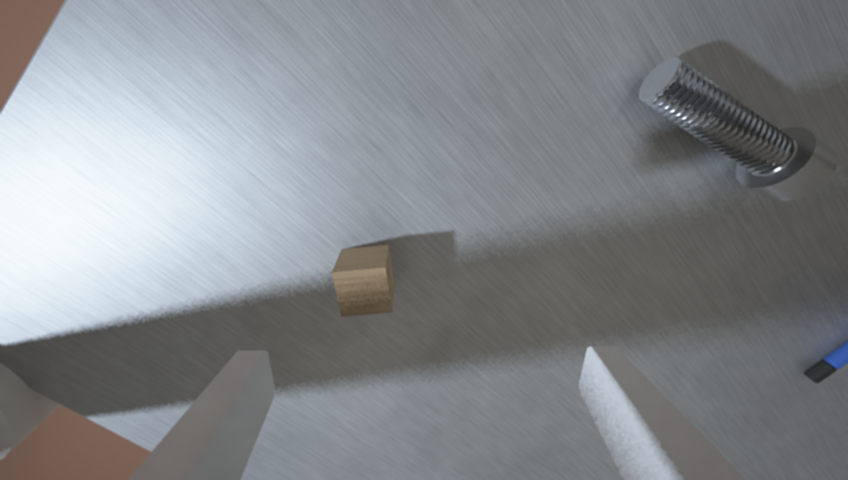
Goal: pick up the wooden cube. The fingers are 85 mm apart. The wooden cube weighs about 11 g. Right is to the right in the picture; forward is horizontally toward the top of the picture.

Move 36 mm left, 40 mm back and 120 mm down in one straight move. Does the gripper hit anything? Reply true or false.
true

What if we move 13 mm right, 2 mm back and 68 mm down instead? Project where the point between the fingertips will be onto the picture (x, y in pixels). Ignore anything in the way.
[451, 260]

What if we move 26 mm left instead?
[334, 369]
